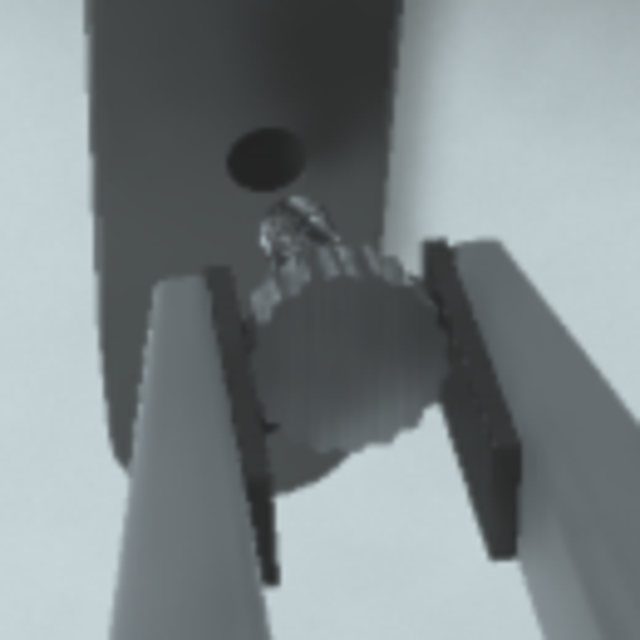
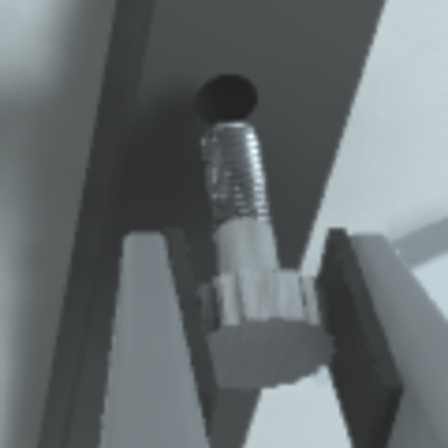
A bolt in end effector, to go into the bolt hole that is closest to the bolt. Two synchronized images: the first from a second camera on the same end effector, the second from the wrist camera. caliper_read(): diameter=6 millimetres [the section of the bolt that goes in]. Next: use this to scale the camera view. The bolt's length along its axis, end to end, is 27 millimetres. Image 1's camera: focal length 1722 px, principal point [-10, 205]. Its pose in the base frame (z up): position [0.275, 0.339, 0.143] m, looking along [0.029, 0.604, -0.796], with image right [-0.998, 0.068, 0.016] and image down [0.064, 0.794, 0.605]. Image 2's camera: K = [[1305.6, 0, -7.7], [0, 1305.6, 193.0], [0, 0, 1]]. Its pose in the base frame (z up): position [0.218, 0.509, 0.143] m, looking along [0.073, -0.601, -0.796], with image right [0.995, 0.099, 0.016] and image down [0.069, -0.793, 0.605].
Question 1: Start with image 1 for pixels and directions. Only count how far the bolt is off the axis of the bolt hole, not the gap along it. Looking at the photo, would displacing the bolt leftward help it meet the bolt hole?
Yes
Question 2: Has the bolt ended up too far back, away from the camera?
Yes
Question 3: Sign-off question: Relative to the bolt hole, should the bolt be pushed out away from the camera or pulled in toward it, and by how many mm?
In toward the camera, 1.0 mm
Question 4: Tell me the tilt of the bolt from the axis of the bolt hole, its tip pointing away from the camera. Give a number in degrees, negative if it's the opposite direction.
16.3
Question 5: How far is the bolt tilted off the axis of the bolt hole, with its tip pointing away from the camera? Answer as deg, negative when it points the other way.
16.3
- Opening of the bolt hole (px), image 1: [266, 160]
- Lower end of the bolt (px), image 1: [295, 226]
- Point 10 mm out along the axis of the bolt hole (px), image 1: [283, 229]
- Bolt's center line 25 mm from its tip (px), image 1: [345, 355]
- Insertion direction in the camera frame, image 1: [-0.02, -0.60, 0.80]
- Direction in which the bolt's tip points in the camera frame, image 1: [0.02, -0.36, 0.93]
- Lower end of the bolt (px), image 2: [229, 138]
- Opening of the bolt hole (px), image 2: [226, 100]
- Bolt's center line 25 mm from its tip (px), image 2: [259, 341]
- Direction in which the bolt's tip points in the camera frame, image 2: [-0.01, -0.81, 0.59]
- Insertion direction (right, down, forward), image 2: [-0.02, -0.60, 0.80]
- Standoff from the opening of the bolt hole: 0.88 cm
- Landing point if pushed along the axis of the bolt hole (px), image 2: [217, 94]
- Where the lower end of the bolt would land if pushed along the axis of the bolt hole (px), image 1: [279, 166]
